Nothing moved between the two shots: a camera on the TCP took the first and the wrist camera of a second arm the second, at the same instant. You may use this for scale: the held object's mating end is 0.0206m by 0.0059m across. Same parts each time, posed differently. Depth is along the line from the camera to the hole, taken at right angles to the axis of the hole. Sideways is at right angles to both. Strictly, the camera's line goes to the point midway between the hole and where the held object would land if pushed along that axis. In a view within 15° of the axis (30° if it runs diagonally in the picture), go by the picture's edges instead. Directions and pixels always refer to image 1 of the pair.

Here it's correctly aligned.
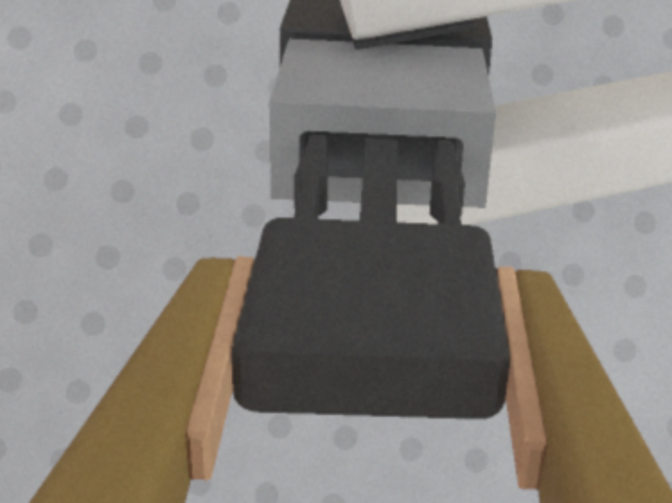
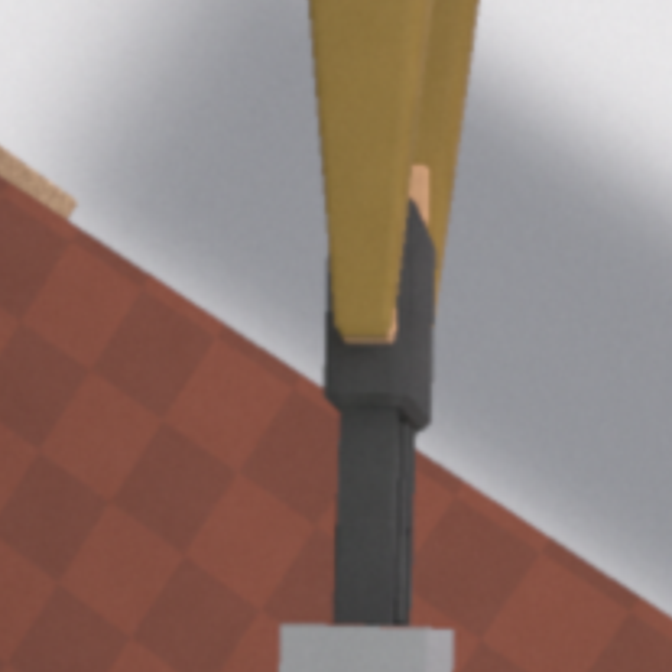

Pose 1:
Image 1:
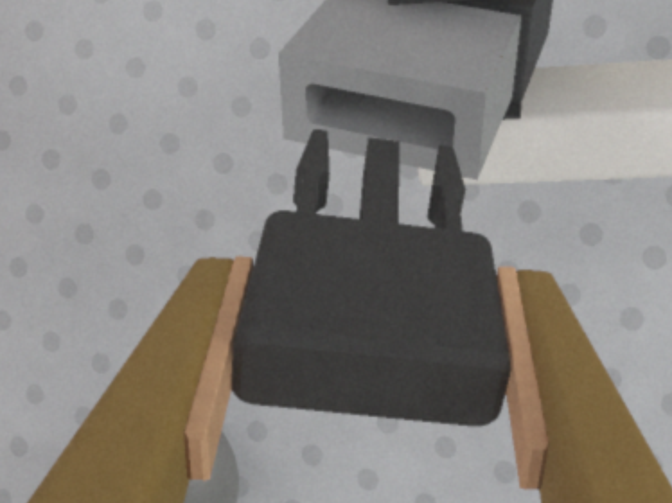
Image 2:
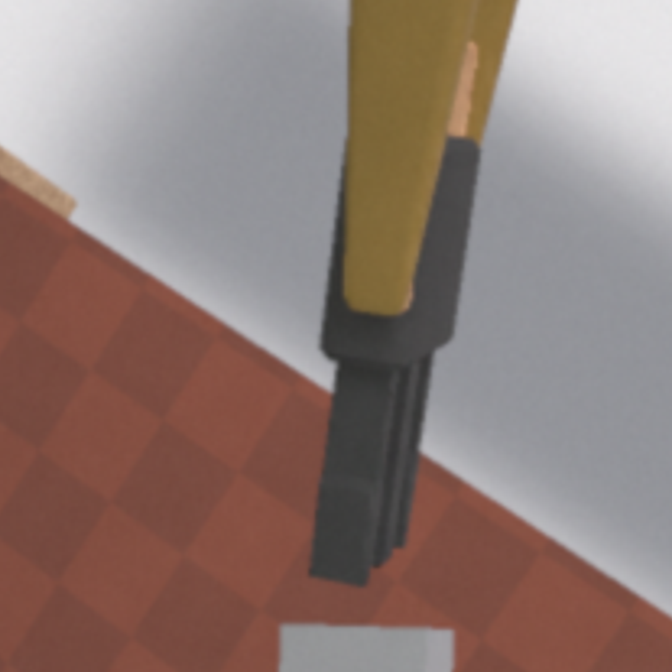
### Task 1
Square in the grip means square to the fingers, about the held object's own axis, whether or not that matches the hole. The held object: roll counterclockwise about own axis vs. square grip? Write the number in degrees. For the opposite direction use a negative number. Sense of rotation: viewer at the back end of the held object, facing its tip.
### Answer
-5.1

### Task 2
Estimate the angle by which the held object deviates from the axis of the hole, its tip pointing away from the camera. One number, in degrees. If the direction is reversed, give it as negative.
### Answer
+15.1

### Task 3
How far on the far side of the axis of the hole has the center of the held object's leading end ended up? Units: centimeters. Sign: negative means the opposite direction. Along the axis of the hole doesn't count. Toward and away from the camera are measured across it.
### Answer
+0.01

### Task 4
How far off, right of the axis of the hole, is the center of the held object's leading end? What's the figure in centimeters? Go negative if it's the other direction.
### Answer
+0.30

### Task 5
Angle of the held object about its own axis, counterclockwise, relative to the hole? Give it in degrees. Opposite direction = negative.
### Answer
-5.1

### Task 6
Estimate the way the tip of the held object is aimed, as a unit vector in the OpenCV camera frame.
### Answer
[-0.02, -0.45, 0.89]

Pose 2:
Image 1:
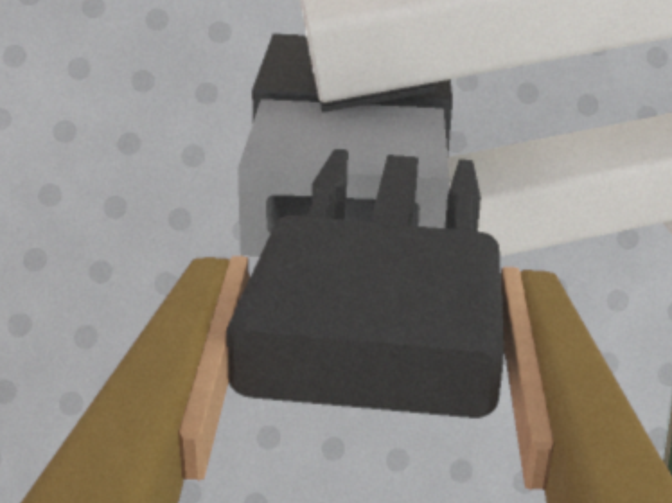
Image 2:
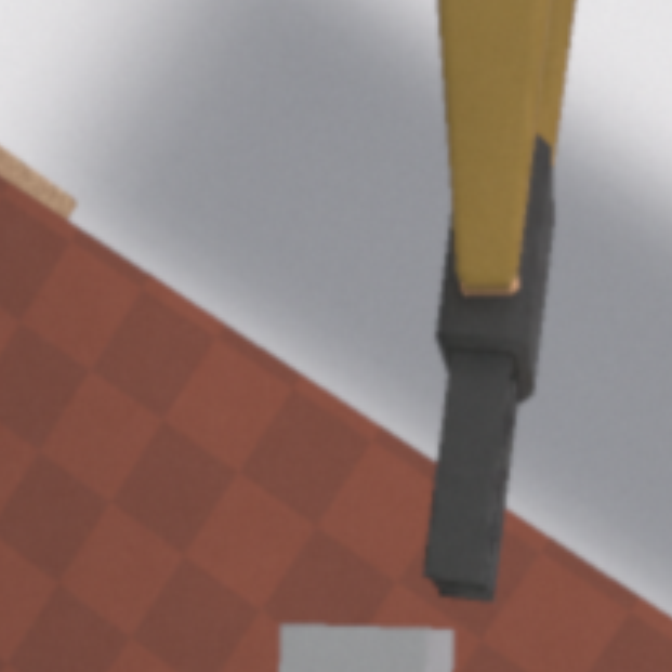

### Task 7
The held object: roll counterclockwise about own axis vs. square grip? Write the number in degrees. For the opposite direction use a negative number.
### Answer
-0.2

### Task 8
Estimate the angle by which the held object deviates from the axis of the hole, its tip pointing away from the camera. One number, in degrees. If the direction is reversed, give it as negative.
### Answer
+4.9

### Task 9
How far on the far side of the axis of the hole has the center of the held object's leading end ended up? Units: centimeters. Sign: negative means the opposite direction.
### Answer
-0.97

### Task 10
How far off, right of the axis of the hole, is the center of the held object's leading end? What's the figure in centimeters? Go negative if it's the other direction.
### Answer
+0.76

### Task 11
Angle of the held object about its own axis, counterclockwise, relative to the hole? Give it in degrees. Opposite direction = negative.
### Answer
+0.2

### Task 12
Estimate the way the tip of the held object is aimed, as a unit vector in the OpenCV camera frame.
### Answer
[0.06, -0.37, 0.93]

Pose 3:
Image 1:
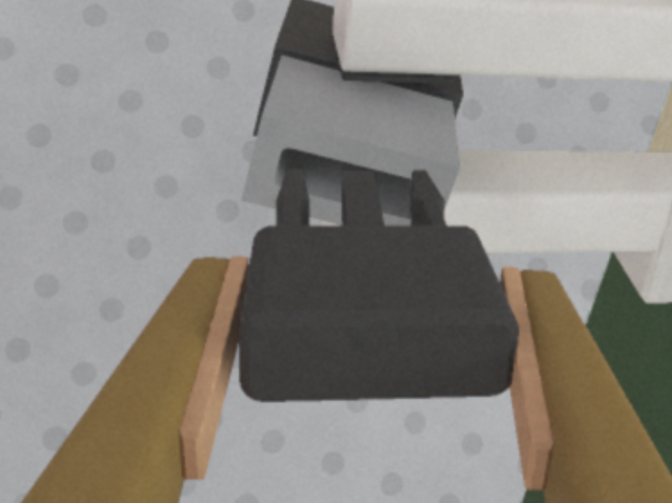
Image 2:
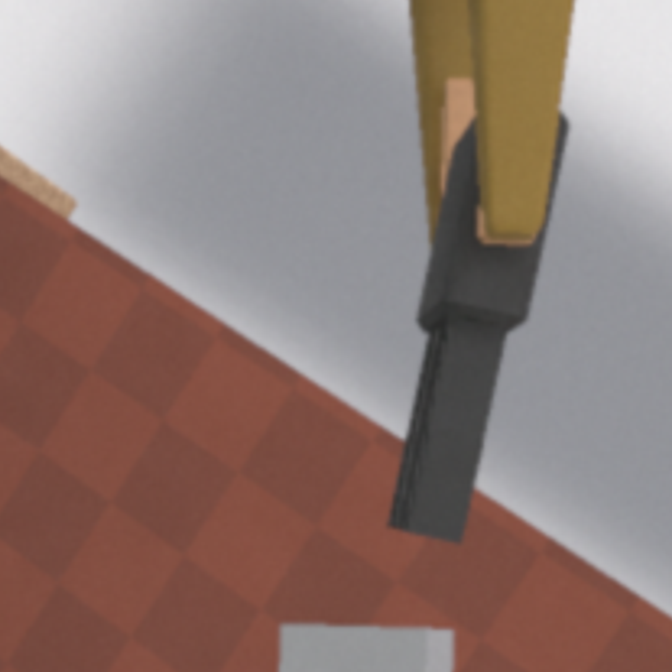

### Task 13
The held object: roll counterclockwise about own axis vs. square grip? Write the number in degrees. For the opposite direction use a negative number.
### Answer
+0.4

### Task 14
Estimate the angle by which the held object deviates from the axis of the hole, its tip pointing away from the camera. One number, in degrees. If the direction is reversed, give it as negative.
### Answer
+10.2

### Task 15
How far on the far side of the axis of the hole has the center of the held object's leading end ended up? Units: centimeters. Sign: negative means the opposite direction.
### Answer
-0.48

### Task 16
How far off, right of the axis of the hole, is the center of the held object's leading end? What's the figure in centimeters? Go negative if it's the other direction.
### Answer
+0.10

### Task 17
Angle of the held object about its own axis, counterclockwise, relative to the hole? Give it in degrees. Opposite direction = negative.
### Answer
+13.5

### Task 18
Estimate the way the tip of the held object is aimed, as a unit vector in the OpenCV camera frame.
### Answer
[-0.12, -0.29, 0.95]
